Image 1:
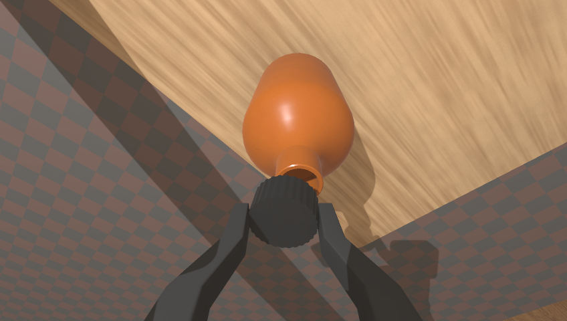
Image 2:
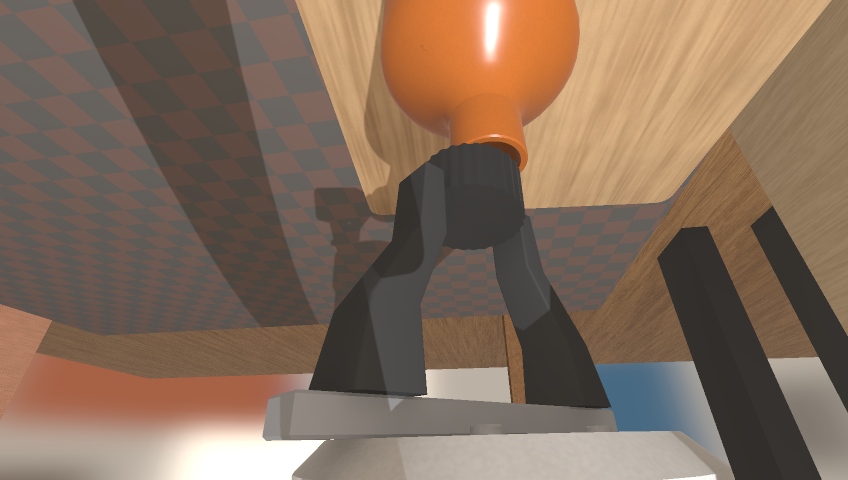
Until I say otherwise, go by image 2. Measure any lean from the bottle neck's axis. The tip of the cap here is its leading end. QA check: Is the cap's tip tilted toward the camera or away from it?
The tip is tilted 5° away from the camera.

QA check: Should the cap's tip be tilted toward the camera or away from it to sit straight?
The tip should be tilted 5° toward the camera.

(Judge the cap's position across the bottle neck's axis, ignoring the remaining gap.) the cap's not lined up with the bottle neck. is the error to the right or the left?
to the left

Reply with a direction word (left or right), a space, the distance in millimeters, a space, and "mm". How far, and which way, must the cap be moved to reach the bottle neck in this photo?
right 6 mm

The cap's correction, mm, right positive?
6 mm

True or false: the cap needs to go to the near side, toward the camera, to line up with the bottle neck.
False

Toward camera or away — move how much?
2 mm away from the camera.

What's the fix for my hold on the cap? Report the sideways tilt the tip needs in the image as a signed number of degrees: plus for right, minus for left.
-2°

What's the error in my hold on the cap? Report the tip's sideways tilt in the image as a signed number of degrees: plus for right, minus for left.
2°

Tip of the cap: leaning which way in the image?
Right
